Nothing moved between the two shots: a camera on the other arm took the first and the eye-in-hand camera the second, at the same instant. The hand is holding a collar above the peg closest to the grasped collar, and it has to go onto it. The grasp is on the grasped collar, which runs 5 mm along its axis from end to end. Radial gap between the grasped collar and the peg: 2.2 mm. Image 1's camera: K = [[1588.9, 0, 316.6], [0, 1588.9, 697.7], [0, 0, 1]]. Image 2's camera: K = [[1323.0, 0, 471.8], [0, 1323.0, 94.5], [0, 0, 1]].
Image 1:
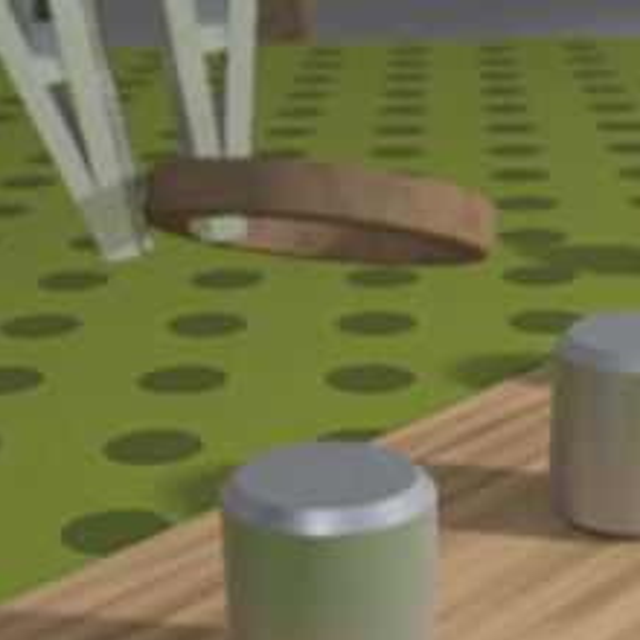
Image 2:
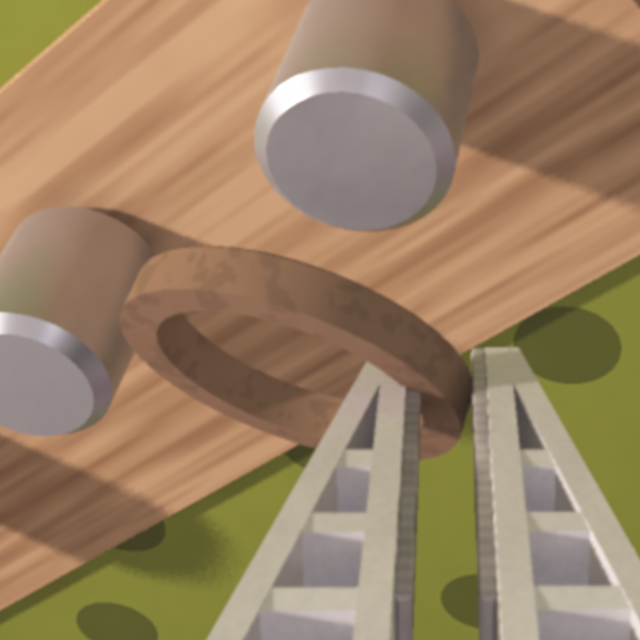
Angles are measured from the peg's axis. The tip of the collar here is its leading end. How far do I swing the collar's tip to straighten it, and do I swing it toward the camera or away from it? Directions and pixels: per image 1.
21°, away from the camera
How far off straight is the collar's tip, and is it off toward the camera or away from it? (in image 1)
21°, toward the camera
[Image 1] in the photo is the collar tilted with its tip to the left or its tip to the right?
left
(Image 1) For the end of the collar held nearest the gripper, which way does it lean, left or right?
right
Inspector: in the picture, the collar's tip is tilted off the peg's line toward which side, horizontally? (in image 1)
Left
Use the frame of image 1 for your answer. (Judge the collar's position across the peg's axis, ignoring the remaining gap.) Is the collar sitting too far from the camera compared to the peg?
Yes
